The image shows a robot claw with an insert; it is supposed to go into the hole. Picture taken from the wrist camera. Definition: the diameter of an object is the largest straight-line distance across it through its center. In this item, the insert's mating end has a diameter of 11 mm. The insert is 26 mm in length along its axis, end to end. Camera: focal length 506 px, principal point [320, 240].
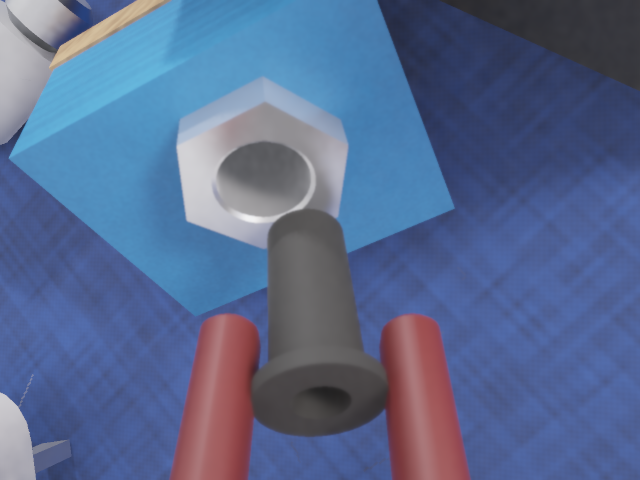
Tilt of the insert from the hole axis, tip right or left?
Right
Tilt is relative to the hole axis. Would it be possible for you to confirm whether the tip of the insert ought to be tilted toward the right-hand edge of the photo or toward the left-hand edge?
It ought to be tilted toward the left-hand edge.
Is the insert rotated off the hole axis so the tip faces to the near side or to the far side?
Far side
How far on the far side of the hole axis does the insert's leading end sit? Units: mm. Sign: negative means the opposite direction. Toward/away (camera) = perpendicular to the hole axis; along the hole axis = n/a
+7
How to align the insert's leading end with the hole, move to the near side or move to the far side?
Near side
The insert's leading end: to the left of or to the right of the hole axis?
Right
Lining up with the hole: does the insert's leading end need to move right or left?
Left
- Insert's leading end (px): [305, 238]
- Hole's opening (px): [264, 184]
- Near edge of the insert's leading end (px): [302, 208]
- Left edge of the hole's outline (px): [216, 190]
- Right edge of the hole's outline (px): [311, 178]
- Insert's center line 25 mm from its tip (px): [319, 394]
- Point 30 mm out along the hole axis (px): [281, 377]
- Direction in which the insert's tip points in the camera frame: [-0.08, -0.67, 0.73]
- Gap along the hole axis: 4 mm
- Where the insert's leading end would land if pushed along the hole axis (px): [302, 219]
